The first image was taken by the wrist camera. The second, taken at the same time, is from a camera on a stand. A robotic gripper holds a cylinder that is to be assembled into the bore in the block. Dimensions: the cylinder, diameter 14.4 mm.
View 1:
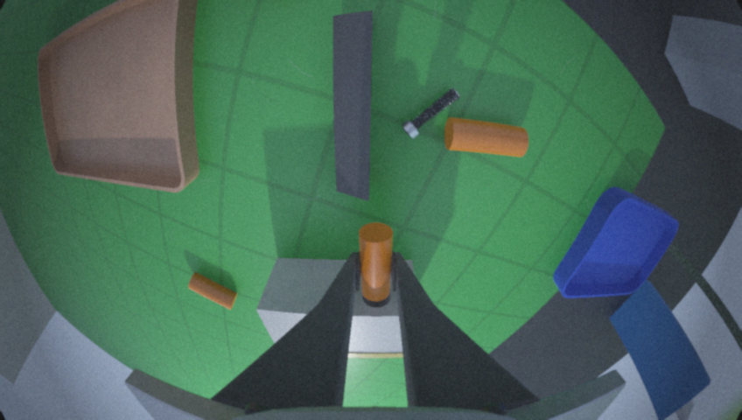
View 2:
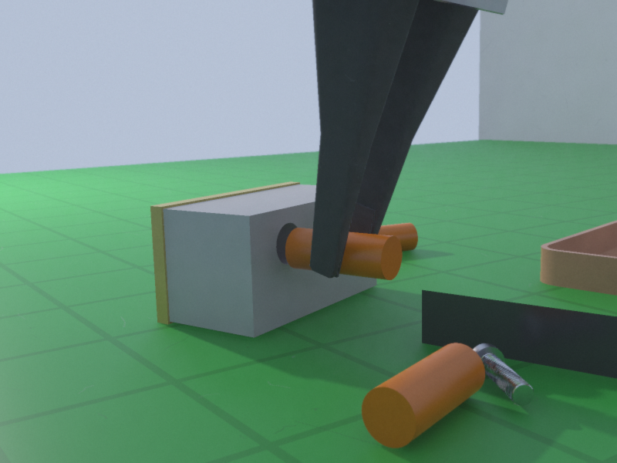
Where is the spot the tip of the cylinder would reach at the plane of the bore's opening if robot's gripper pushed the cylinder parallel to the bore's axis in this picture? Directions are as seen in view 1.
(375, 294)
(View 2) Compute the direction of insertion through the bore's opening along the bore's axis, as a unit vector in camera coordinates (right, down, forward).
[-0.83, -0.08, 0.55]
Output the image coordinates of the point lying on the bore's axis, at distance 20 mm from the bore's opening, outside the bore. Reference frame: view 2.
(336, 248)
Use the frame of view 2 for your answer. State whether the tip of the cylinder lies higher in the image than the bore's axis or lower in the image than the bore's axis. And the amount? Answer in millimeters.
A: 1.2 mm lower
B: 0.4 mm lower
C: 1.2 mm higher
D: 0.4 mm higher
A
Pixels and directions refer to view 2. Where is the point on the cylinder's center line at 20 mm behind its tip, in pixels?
(345, 253)
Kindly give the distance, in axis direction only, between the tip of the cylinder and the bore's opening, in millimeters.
3.3
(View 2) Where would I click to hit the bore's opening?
(288, 243)
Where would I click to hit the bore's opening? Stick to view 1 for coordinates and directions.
(376, 296)
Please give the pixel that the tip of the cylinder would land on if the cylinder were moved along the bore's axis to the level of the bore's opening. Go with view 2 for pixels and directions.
(289, 247)
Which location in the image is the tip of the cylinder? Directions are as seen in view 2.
(297, 248)
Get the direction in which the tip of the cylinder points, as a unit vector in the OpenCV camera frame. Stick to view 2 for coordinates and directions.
[-0.83, -0.08, 0.55]
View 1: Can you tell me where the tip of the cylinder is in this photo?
(375, 290)
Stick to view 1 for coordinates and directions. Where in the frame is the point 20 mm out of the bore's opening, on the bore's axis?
(376, 269)
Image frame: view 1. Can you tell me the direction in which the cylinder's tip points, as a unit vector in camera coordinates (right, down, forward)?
[0.01, 0.85, 0.52]
